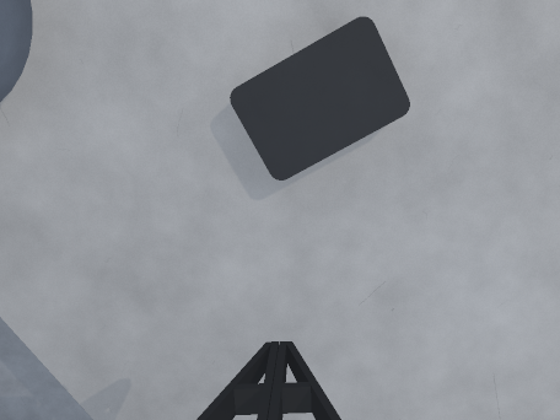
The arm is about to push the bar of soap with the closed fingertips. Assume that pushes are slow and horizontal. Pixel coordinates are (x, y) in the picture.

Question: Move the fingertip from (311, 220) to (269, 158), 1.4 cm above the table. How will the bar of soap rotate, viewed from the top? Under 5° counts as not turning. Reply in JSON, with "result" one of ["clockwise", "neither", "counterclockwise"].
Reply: {"result": "clockwise"}
